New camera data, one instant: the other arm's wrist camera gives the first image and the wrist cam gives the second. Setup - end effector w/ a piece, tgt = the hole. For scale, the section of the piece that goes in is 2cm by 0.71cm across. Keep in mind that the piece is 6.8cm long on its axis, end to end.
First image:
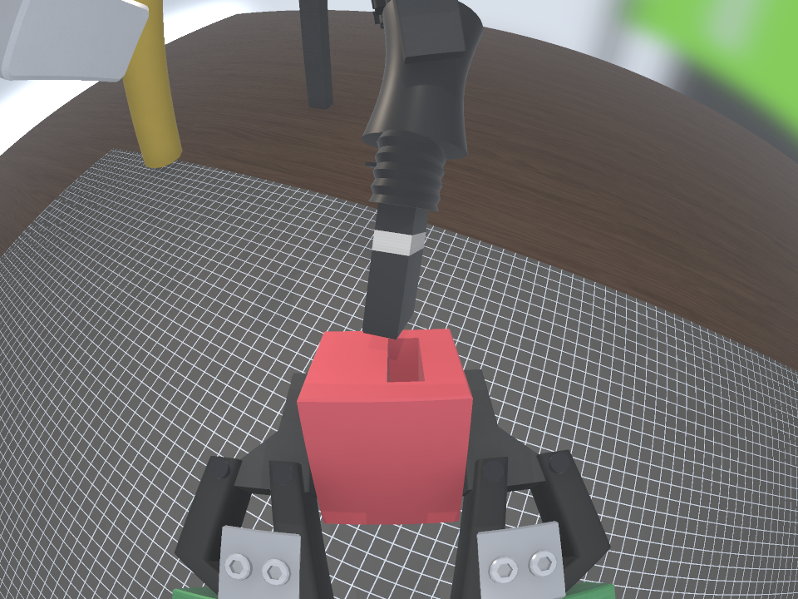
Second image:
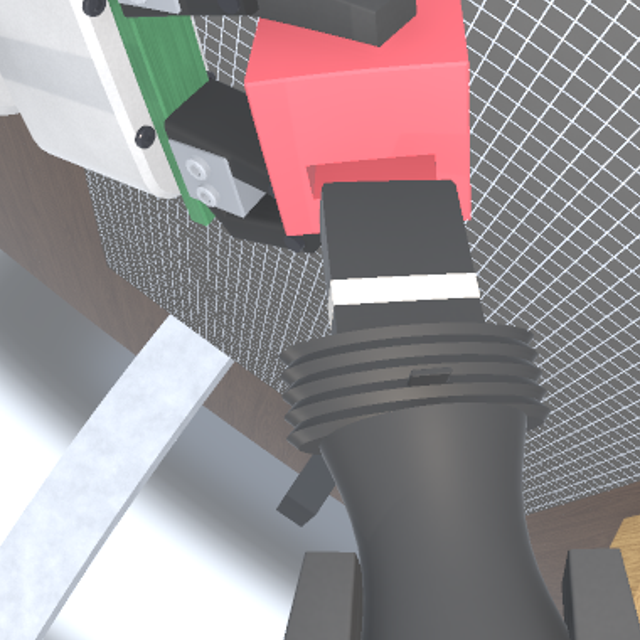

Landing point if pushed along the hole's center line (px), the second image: (385, 161)
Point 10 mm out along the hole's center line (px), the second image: (372, 221)
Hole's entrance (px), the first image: (404, 357)
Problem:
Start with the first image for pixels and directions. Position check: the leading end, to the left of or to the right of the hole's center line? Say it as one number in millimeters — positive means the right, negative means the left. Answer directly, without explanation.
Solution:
-3
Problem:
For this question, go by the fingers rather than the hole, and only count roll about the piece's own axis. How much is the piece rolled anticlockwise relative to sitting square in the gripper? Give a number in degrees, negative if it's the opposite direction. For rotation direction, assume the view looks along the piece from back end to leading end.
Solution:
-14
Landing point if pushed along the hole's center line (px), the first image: (391, 353)
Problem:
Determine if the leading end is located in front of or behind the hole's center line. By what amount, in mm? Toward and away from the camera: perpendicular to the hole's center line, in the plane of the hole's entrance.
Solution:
Behind, 2 mm
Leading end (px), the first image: (390, 323)
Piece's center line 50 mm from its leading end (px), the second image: (440, 522)
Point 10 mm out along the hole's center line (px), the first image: (403, 316)
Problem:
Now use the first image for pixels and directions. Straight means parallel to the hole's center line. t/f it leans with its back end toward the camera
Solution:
false
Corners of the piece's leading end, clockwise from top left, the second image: (324, 182), (451, 179), (442, 206), (321, 210)
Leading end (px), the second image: (385, 194)
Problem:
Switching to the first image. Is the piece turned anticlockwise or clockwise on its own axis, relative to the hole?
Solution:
Clockwise
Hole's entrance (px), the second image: (372, 176)
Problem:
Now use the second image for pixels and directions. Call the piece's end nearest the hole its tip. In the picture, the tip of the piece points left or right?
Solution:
left
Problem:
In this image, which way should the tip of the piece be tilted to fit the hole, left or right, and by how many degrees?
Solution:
Right, 6 degrees
